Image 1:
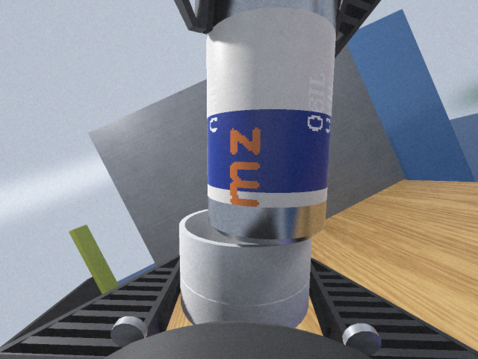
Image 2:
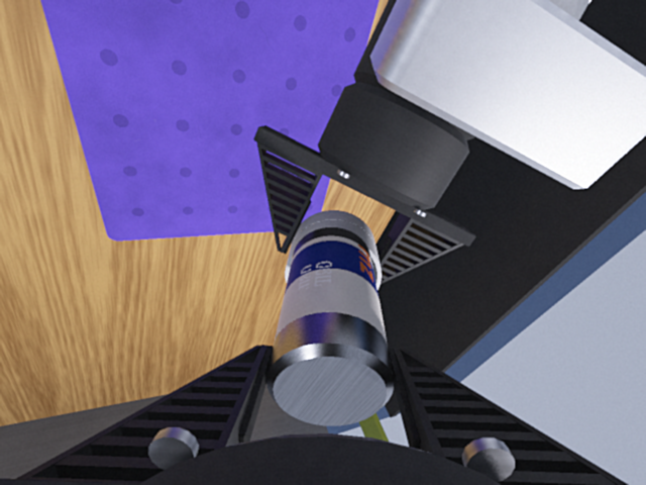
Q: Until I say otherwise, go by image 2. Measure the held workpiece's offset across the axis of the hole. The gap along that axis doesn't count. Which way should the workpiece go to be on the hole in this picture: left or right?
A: right
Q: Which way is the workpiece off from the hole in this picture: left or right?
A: left
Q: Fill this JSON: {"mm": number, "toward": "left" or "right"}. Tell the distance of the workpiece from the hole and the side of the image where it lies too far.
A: {"mm": 1, "toward": "left"}
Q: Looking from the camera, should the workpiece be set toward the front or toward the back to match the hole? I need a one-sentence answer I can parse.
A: It should be set toward the back.
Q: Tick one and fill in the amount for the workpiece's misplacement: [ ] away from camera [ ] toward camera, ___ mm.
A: Toward camera, 11 mm
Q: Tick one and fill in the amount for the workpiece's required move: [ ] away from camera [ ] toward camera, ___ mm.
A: Away from camera, 11 mm
